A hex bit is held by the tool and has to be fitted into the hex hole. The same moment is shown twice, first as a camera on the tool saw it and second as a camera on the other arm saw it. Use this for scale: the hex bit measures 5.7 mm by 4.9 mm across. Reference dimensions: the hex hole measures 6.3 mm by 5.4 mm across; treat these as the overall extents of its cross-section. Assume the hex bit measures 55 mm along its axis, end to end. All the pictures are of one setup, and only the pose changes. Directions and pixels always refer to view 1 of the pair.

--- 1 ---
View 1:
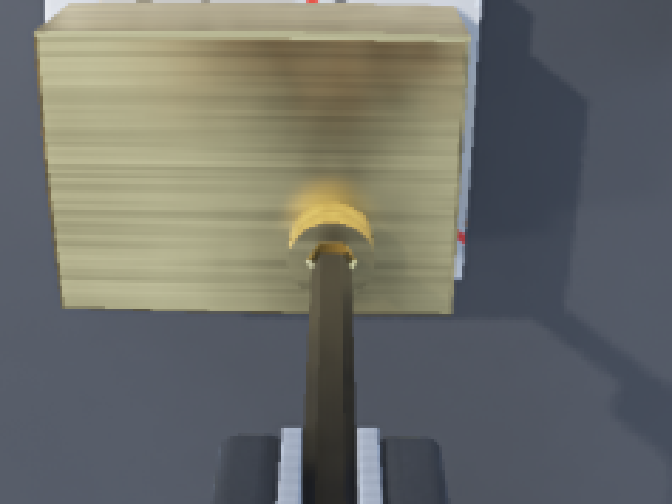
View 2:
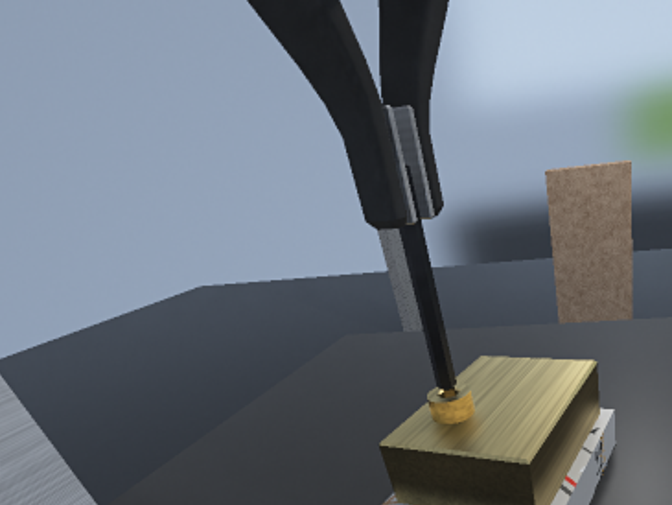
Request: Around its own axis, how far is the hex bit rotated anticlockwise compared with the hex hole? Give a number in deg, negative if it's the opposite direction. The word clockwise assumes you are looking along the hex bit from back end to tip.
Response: 0
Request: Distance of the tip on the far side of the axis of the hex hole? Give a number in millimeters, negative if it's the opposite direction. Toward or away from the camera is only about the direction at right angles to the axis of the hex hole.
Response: 0.0
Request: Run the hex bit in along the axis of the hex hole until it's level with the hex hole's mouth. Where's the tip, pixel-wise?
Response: (331, 261)
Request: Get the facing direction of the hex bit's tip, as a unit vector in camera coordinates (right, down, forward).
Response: [-0.05, -0.38, 0.92]

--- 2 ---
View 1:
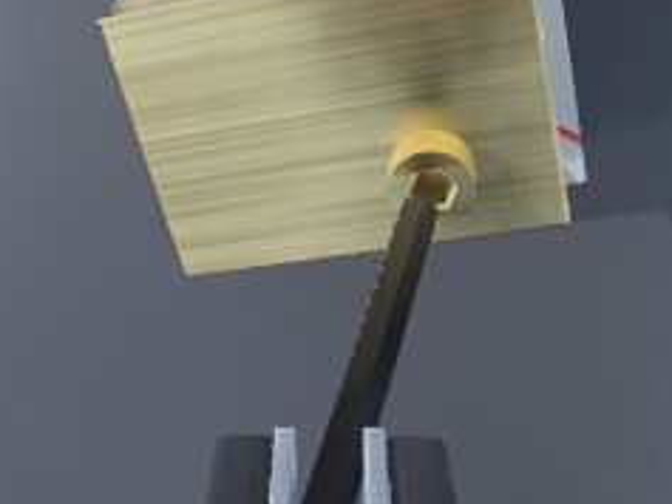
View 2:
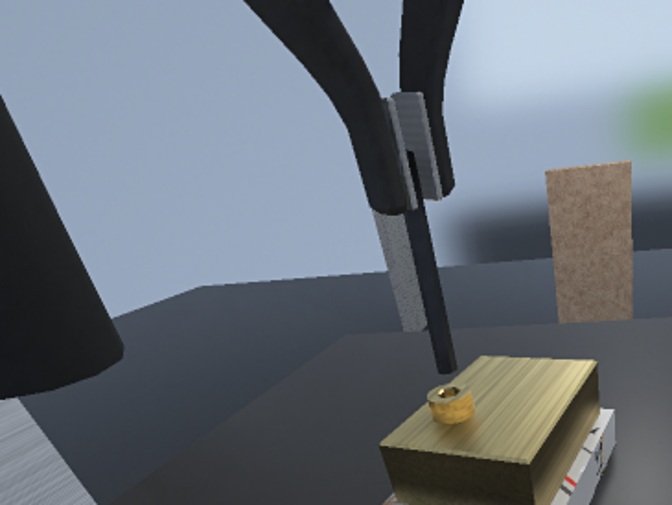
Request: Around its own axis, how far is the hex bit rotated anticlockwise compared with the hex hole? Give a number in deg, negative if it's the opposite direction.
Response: -1
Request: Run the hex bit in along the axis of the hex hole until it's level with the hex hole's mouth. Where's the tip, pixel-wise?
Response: (420, 190)
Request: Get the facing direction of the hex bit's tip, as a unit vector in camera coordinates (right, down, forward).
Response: [0.21, -0.58, 0.79]

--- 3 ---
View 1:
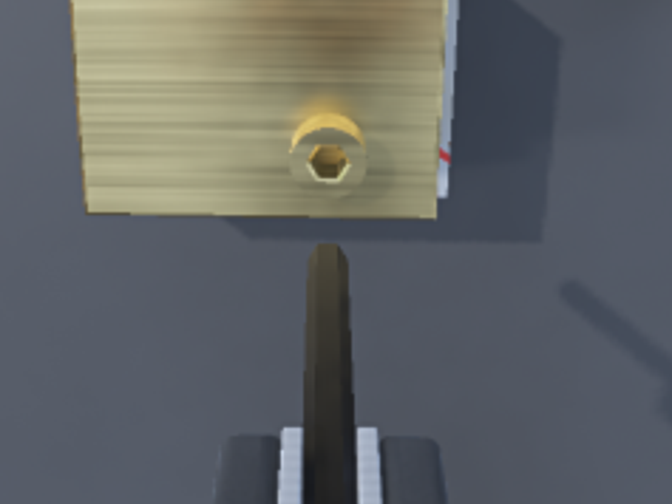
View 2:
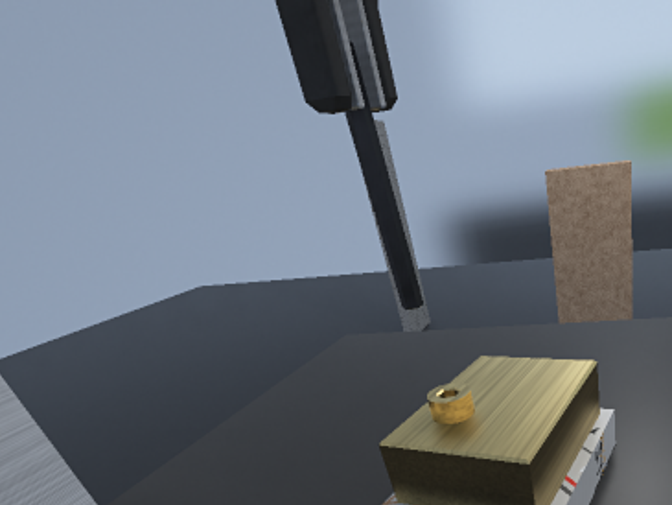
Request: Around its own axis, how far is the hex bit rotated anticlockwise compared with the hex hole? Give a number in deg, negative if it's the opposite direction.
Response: 2
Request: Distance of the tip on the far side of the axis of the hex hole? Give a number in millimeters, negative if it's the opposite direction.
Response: 4.7
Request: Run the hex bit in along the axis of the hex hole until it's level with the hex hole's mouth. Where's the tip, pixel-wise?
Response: (329, 190)
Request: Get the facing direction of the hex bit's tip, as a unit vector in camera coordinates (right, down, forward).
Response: [-0.06, -0.42, 0.91]

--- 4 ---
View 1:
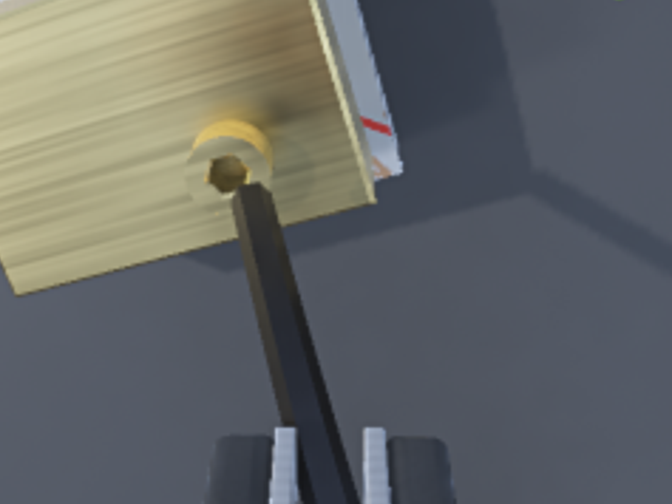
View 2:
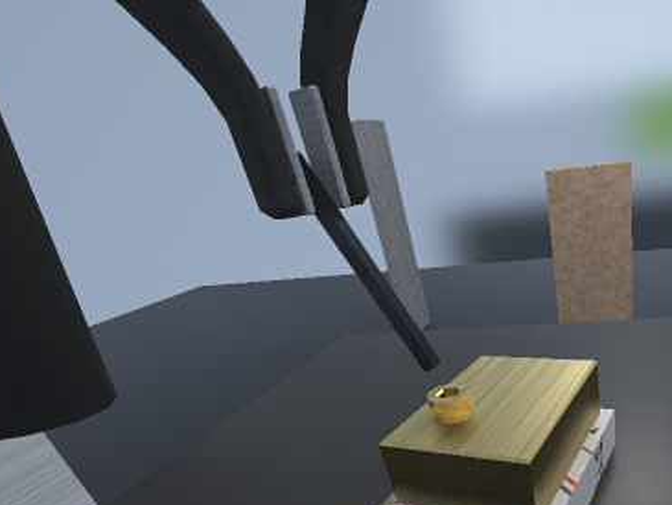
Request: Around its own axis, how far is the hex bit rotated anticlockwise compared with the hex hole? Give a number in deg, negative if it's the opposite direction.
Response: -9
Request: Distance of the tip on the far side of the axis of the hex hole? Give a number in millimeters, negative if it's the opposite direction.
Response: -2.3
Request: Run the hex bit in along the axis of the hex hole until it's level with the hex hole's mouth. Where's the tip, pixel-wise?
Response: (256, 169)
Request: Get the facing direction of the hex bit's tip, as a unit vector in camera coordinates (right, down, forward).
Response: [-0.26, -0.62, 0.74]
